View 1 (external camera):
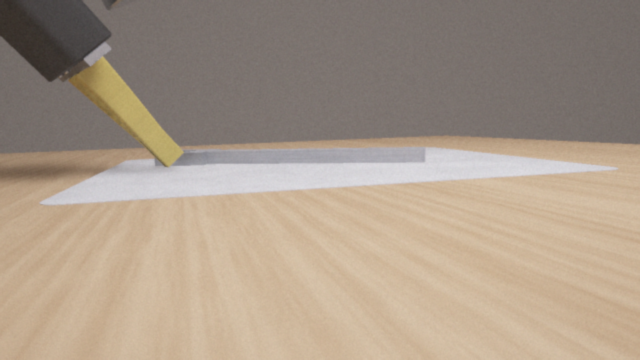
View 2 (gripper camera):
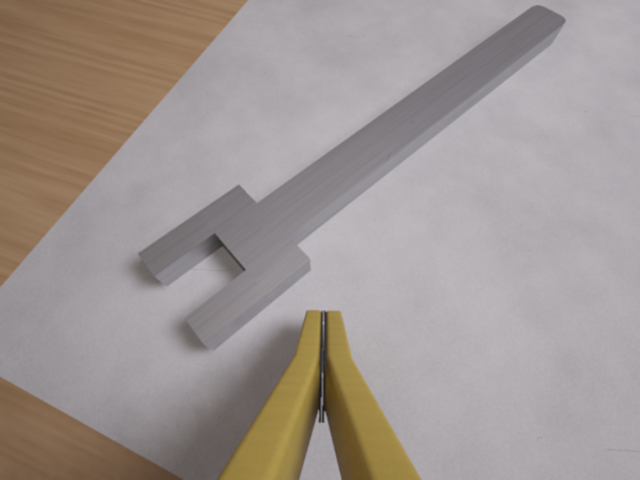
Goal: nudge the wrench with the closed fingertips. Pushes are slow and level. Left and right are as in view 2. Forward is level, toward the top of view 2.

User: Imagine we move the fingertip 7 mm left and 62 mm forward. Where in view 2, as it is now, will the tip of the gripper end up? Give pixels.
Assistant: (306, 190)

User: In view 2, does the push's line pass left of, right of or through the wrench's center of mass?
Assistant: Left of it

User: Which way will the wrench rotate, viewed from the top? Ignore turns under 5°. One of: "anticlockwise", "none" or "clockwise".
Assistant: clockwise

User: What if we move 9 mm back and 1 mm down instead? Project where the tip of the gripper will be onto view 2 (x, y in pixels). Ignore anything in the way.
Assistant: (323, 362)

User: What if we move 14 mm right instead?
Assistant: (361, 334)

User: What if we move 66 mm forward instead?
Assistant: (322, 184)

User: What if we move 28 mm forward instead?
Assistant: (322, 261)
